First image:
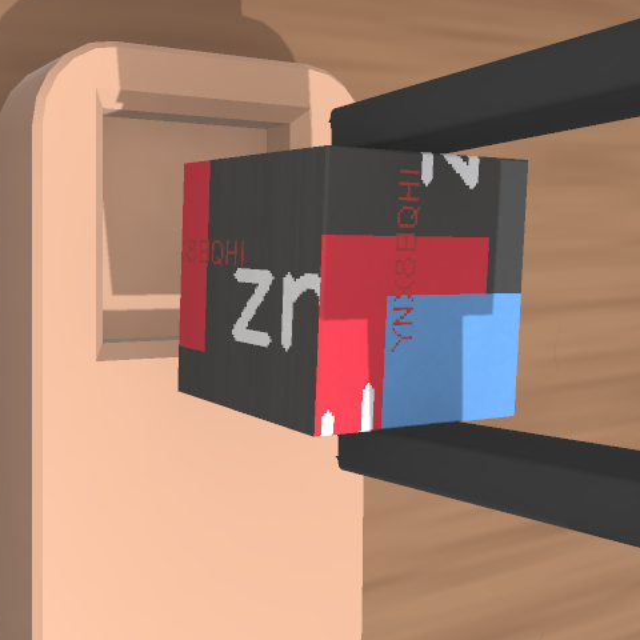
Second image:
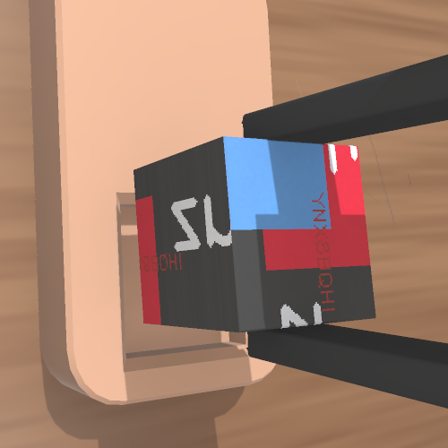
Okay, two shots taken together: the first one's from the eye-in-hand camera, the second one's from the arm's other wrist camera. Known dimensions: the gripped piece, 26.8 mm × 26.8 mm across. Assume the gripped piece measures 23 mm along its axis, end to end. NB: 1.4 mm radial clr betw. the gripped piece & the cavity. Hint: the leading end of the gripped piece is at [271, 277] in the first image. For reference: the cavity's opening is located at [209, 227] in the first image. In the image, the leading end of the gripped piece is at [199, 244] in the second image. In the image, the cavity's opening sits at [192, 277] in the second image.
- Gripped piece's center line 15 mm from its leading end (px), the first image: [365, 285]
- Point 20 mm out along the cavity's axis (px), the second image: [271, 280]
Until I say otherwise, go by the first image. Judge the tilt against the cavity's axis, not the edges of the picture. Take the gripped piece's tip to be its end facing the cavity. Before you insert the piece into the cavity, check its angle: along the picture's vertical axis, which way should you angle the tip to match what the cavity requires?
Down
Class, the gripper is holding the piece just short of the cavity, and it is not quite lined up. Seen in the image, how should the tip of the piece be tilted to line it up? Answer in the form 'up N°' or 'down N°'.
down 2.5°
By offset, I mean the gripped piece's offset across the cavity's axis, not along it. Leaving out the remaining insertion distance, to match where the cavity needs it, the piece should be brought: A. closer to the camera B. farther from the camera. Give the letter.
A
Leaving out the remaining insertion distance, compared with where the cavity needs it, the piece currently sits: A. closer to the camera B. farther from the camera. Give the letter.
B
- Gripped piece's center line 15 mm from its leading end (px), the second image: [262, 236]
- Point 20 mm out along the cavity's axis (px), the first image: [321, 219]
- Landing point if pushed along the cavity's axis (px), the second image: [174, 245]
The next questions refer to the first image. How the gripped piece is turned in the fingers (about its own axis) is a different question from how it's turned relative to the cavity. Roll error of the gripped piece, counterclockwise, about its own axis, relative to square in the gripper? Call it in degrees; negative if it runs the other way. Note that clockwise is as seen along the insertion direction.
0.0
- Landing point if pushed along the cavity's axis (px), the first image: [234, 276]
